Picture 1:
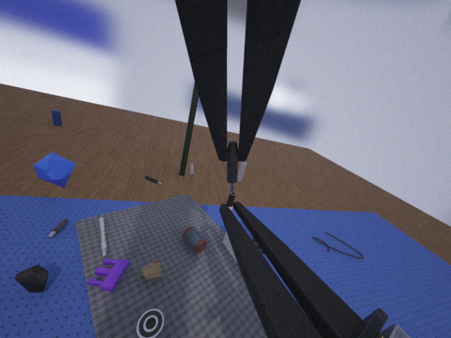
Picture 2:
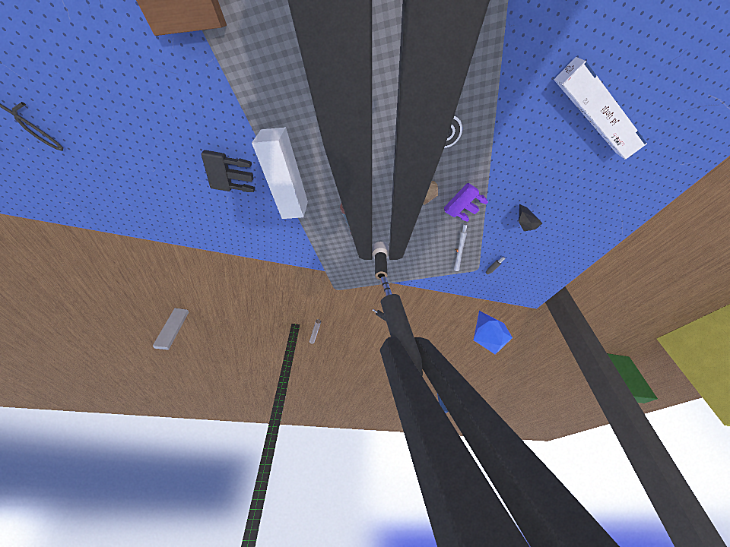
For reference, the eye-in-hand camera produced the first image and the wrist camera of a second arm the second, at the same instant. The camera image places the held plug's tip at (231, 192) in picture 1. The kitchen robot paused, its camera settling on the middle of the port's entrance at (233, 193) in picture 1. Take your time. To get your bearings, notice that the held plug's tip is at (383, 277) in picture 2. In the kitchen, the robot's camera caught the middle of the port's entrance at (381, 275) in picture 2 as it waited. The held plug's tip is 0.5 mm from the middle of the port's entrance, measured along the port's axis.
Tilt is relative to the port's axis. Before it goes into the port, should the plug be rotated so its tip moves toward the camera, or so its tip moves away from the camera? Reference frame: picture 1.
It should be rotated so its tip moves toward the camera.
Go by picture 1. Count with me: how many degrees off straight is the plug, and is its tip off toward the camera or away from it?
4 degrees, away from the camera.
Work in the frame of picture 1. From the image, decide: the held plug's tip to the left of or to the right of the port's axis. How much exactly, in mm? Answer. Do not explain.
left, 1.4 mm
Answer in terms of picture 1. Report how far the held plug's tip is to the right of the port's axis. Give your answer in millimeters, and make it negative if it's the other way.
-1.4
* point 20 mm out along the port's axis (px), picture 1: (238, 176)
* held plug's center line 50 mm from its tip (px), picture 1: (232, 145)
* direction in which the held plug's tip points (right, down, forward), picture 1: [-0.01, 0.90, 0.43]
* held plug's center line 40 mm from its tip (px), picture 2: (405, 347)
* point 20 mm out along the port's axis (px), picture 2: (382, 306)
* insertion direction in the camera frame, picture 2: [0.00, -0.73, 0.68]
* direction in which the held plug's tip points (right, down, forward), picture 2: [-0.24, -0.79, 0.57]
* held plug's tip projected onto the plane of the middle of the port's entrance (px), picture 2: (383, 277)
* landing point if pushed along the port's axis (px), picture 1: (231, 192)
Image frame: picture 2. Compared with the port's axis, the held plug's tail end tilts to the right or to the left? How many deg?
right, 13°
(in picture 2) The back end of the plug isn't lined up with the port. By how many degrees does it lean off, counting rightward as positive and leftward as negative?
+13°
